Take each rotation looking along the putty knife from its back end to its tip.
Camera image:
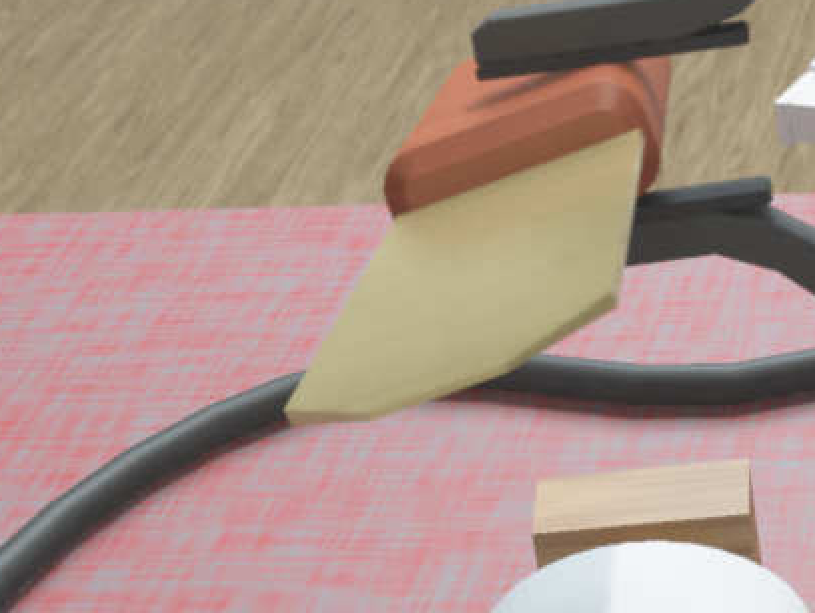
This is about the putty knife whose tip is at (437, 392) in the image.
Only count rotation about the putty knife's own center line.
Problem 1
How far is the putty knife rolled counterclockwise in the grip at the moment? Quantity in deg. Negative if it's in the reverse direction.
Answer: -12

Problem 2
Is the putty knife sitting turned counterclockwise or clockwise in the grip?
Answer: Clockwise
